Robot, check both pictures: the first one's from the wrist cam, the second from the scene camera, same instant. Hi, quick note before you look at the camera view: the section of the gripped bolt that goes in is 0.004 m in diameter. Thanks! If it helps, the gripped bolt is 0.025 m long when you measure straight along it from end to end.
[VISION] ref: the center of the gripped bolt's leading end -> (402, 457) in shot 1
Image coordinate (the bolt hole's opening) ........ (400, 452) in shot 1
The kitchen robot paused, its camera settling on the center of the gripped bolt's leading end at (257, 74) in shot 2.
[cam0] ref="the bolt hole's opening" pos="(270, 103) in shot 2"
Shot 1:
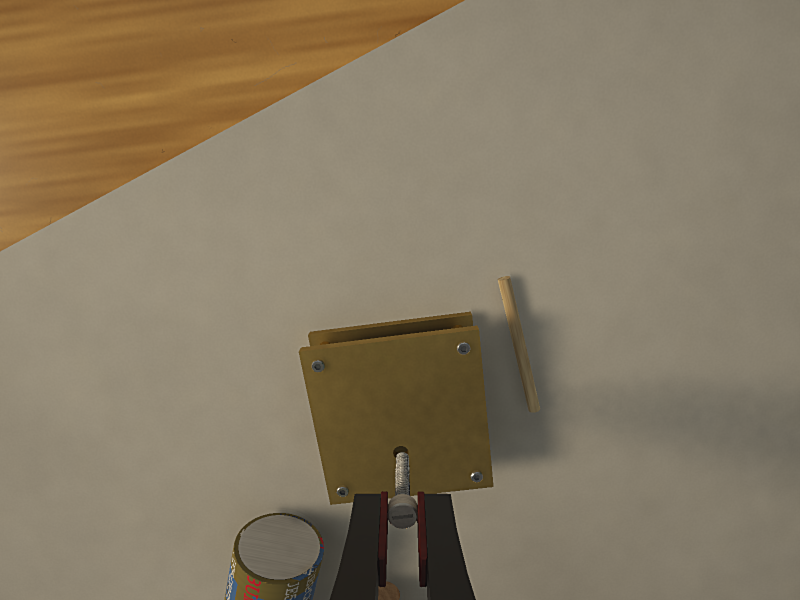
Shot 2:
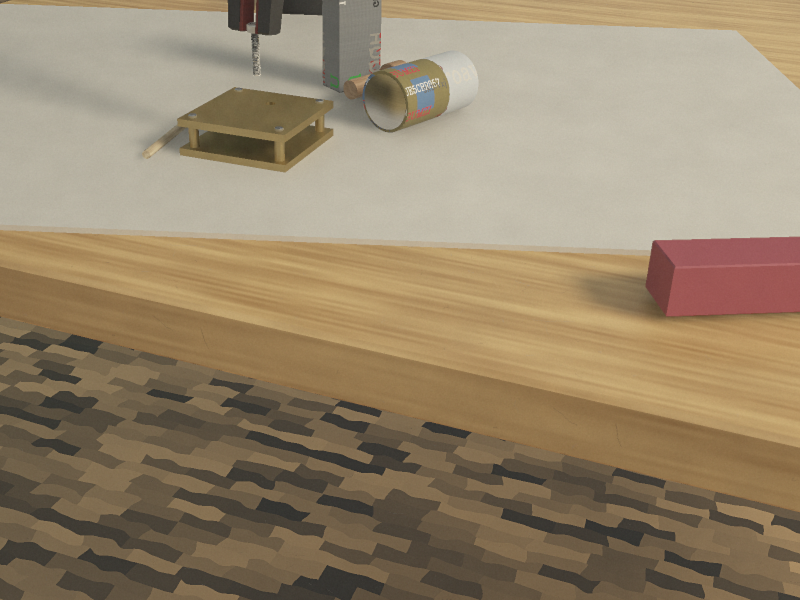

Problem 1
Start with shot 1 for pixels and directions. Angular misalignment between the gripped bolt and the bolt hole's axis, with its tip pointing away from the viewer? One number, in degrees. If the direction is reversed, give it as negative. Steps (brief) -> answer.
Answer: Tip at (402, 457)
20 mm back along its center line: (402, 502)
If it were straight, that would be at (402, 504)
The difference has a component of 1.5 px toward the viewer
At about 3.25 px/mm, that's 1.5 / 3.25 = 0.5 mm
Its back end leans asin(0.5 / 20) = 1° that way, so its tip points away from the viewer
Answer: 1

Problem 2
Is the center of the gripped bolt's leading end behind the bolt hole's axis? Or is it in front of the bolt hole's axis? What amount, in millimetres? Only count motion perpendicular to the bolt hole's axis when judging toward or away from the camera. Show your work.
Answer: Shot 1: tip at (402, 457), bolt hole at (400, 452)
Shot 2: tip at (257, 74), bolt hole at (270, 103)
Let g be the gap along the axis, d the offset away from shot 1's camera, and s the offset to the right in shot 1
s ≈ 0.5 mm
In shot 1 it looks 1.4 mm out along the axis: 0.56 g + 0.83 d = 1.4
In shot 2 it looks 14.2 mm out along the axis: 0.95 g + 0.25 d + 0.17 s = 14.2
Solving: g = 17.5 mm, d = -10.1 mm
Answer: in front, 10.1 mm

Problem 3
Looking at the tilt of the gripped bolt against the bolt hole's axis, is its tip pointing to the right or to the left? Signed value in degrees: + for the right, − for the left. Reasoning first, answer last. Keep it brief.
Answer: Tip at (402, 457)
20 mm back along its center line: (402, 502)
If it were straight, that would be at (402, 504)
The difference has a component of 0.1 px to the right
At about 3.86 px/mm, that's 0.1 / 3.86 = 0.0 mm
Its back end leans asin(0.0 / 20) = 0° that way
Answer: 0

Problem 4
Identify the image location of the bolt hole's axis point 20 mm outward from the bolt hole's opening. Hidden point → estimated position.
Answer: (400, 492)

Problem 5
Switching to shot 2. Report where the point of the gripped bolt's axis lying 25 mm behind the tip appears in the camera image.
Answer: (254, 24)

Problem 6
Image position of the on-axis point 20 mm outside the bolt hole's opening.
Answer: (269, 65)

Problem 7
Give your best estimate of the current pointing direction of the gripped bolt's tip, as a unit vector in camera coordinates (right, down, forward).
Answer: [-0.02, 0.87, 0.49]

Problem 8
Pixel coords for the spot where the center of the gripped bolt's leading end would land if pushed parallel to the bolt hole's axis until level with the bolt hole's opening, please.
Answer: (258, 108)

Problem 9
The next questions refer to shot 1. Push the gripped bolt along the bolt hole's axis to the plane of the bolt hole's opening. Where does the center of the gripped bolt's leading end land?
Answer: (402, 426)
